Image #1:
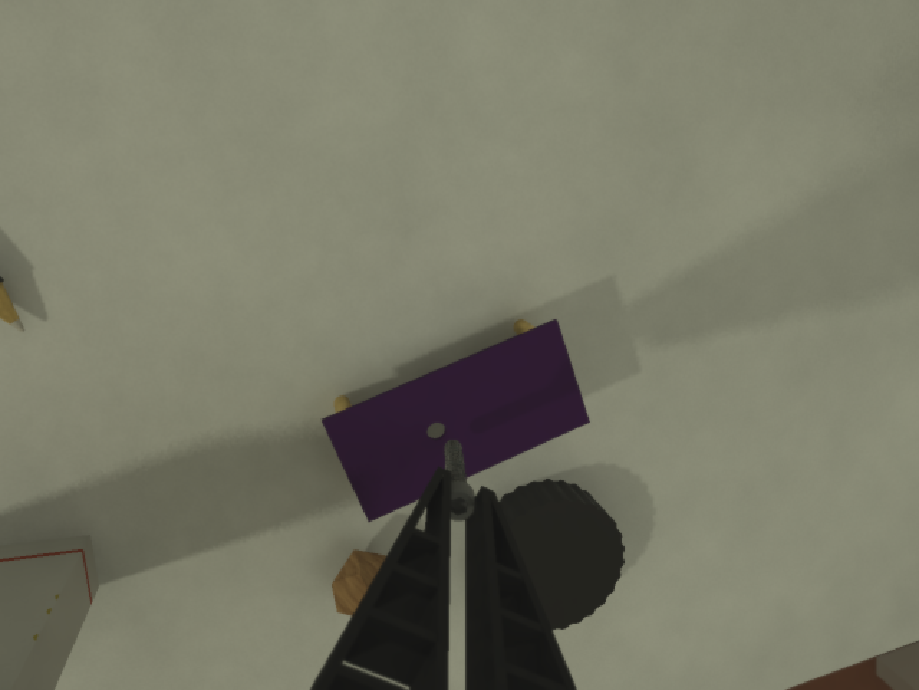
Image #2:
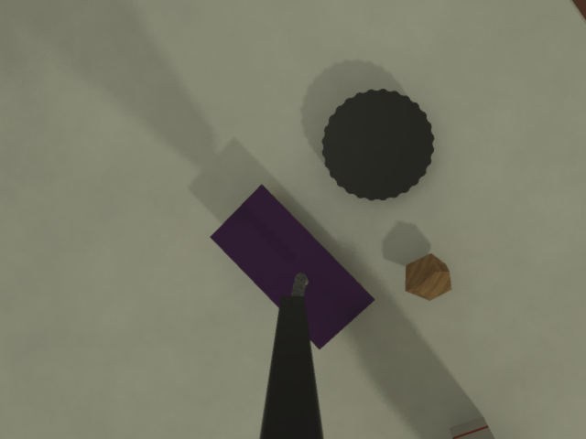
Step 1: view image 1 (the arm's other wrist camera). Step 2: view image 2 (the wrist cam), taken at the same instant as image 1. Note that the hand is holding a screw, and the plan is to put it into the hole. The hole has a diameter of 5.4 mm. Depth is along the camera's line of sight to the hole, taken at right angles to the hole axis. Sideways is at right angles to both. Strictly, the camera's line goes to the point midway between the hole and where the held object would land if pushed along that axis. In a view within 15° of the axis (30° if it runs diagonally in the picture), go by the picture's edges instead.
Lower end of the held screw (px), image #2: (301, 277)
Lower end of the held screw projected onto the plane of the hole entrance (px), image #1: (446, 436)
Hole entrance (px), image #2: (302, 281)

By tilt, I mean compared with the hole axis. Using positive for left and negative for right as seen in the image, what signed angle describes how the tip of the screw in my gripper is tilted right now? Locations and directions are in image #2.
7°

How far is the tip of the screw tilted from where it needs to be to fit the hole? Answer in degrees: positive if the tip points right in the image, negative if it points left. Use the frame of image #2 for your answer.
-7°
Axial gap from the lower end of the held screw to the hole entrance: 7.9 mm
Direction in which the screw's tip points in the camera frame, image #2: [0.11, -0.30, 0.95]
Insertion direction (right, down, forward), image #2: [0.14, -0.11, 0.98]
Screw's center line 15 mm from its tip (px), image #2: (297, 293)
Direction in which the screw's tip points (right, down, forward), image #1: [-0.04, -0.21, 0.98]
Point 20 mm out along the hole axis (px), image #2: (296, 293)
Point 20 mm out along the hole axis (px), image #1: (452, 460)
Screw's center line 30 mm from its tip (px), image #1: (457, 493)

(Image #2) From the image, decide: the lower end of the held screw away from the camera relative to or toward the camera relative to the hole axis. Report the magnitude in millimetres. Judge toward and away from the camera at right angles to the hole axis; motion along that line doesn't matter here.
Toward, 3.3 mm

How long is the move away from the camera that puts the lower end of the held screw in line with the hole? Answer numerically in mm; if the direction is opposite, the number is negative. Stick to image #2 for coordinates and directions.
3.3
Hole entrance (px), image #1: (436, 431)
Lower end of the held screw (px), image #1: (453, 447)
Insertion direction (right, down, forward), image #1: [-0.24, -0.25, 0.94]

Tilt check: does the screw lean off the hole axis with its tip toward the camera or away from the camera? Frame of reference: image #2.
Toward
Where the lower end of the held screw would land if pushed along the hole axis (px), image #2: (303, 273)
